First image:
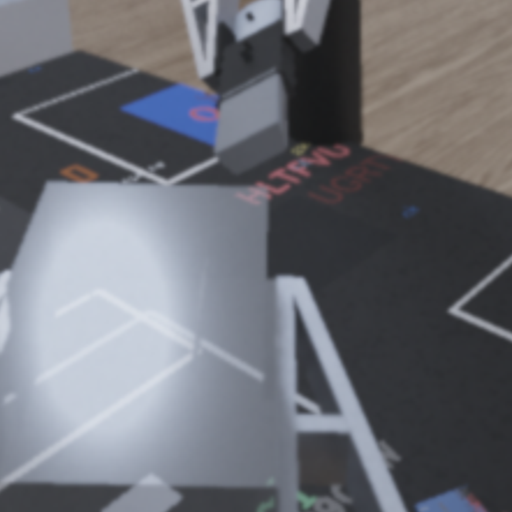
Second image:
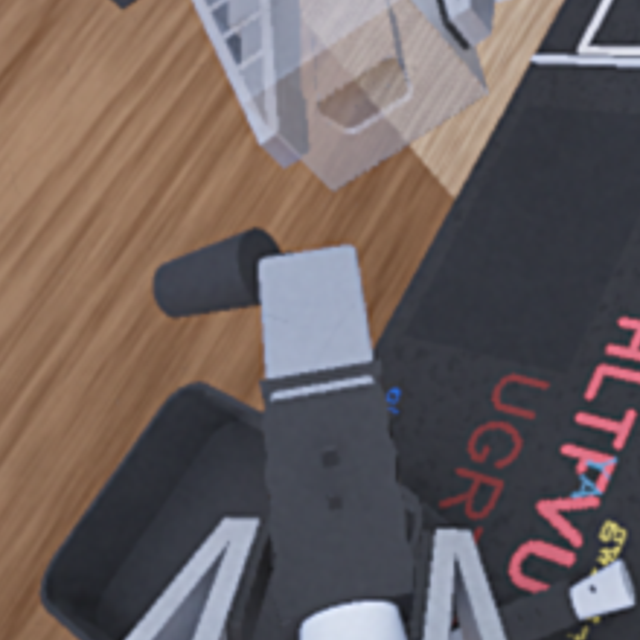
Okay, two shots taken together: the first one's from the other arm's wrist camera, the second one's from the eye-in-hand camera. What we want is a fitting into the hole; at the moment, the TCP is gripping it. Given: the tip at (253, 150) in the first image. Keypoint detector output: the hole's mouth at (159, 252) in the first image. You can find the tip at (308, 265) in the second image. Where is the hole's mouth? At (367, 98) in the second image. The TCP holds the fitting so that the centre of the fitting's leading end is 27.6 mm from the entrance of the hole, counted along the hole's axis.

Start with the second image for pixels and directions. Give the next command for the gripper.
Tilt the fitting's rear end 2° to the left and 3° nearer to the camera, pivoting on its tip. Roll it 31° anticlockwise, as seen from its rear end. Shift the fitting 10.0 mm to the right and 6.8 mm nearer to the camera. Then push it straight in.
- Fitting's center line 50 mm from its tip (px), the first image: (258, 42)
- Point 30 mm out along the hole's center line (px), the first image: (180, 139)
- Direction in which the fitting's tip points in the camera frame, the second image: [-0.20, -0.60, 0.77]
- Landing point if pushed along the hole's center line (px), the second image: (302, 142)
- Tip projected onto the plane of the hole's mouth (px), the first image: (248, 256)
